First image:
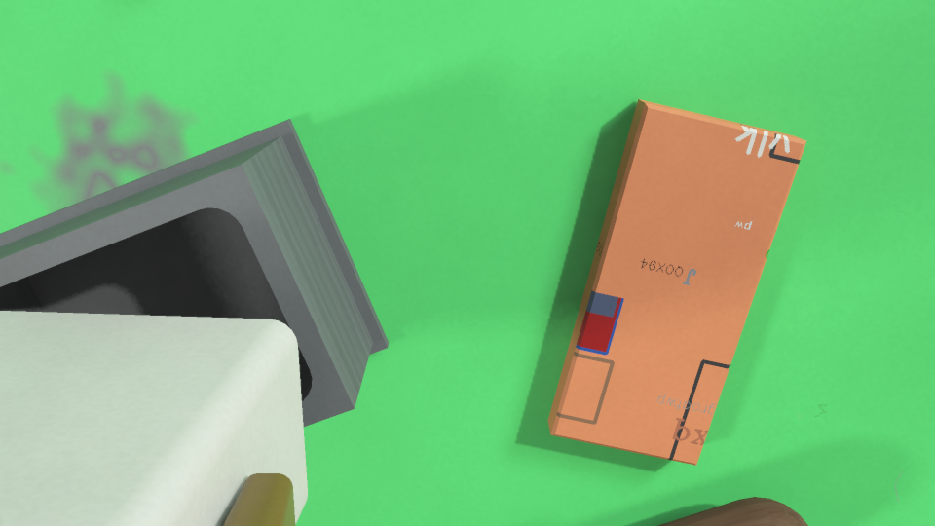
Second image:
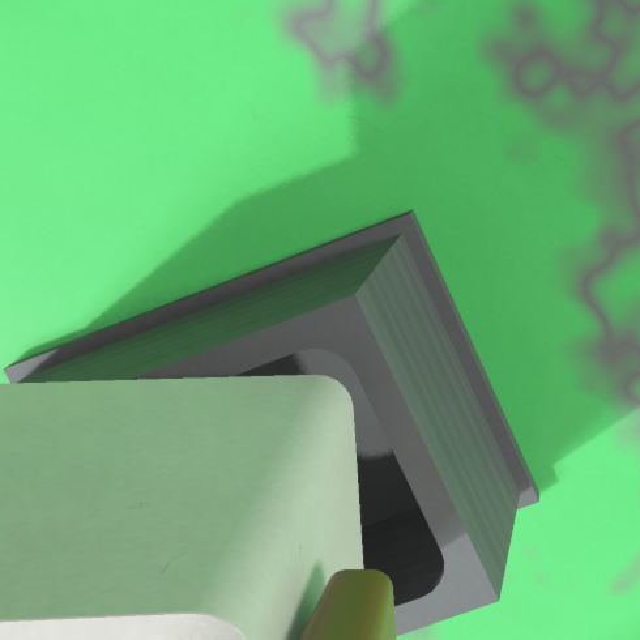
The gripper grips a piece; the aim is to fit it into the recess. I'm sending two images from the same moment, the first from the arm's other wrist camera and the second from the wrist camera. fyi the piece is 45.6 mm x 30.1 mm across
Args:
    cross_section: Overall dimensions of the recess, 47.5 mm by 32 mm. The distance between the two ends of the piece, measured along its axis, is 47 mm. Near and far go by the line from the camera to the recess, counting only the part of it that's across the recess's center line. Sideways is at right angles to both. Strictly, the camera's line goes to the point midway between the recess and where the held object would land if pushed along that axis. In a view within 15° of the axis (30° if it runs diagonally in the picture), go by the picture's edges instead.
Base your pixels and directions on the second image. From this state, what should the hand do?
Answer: Tilt the piece's tail end 3° left and 4° to the far side, pivoting on its leading end. Turn it 21° counterclockwise, as seen from its tail end. Shift the piece 6.9 mm right and 2.1 mm to the far side. Then guide it straight in.

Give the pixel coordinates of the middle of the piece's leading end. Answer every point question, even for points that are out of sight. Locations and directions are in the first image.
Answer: [144, 414]

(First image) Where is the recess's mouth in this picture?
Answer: [128, 355]

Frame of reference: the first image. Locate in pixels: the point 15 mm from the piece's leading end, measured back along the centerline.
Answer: [91, 471]

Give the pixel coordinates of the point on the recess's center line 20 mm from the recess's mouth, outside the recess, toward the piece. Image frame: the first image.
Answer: [68, 418]

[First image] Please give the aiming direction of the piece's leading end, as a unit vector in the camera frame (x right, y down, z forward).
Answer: [0.09, -0.31, 0.95]

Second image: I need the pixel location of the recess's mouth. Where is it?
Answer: [206, 534]

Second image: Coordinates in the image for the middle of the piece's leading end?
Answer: [140, 515]

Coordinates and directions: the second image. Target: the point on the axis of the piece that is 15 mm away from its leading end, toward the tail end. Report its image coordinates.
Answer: [89, 586]

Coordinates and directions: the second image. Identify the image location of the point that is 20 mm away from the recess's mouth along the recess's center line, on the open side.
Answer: [135, 635]

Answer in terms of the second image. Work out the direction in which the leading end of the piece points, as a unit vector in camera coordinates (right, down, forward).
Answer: [-0.09, -0.25, 0.96]

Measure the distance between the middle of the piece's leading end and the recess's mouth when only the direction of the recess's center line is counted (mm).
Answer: 6.9

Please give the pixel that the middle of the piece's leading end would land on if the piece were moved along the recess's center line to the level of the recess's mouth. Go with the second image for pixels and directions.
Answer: [164, 486]

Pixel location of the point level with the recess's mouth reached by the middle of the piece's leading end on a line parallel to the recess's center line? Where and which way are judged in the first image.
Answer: [160, 393]
